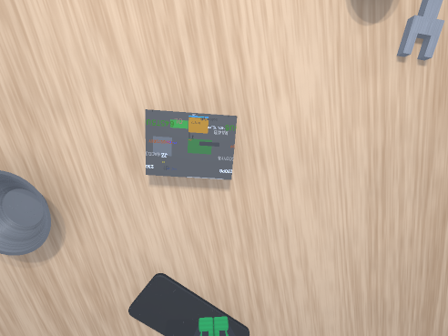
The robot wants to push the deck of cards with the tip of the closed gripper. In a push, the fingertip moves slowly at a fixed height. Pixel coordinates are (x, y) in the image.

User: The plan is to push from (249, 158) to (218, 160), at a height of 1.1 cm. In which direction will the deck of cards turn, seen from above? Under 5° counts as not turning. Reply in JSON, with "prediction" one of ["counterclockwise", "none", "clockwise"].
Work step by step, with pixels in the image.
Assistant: In the image, it goes mostly left.
The center of mass is at (190, 145).
The push's line passes below the center of mass.
Pushing left, below the center of mass, turns it clockwise.
Answer: {"prediction": "clockwise"}
